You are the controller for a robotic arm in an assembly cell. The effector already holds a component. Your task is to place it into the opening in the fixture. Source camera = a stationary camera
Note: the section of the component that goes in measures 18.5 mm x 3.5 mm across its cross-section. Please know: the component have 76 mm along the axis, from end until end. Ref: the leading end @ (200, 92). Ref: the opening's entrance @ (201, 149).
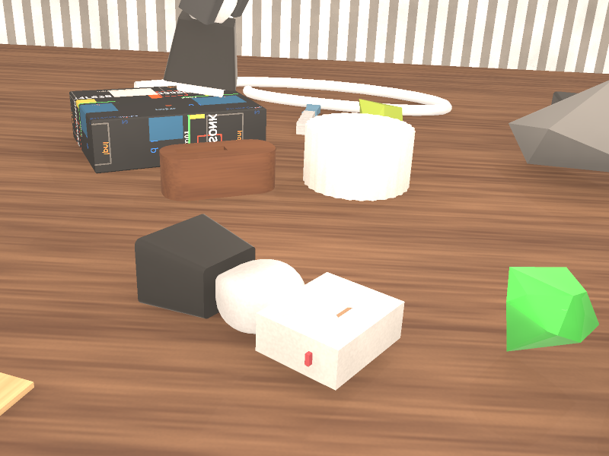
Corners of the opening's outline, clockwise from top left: (174, 149), (223, 145), (227, 149), (177, 153)
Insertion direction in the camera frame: [-0.04, 0.92, 0.40]
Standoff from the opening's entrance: 23 mm
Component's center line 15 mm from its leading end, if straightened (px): (199, 54)
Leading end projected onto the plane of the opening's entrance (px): (201, 147)
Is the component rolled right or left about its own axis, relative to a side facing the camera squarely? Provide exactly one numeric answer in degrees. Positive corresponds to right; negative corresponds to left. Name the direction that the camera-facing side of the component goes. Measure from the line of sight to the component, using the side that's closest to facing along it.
-3
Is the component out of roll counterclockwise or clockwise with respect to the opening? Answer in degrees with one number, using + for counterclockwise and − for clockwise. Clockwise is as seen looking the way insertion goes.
-19
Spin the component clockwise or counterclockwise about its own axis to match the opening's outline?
Counterclockwise
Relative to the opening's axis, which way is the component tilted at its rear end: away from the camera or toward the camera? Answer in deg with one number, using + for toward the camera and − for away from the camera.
6
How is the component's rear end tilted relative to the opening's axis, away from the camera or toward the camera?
Toward
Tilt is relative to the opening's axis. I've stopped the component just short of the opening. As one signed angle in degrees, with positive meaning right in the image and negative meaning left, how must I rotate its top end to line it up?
-7°
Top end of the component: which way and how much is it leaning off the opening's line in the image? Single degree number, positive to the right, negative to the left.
7°
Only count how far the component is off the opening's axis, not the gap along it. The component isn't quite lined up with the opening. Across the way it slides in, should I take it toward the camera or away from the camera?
toward
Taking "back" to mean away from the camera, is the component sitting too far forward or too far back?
too far back
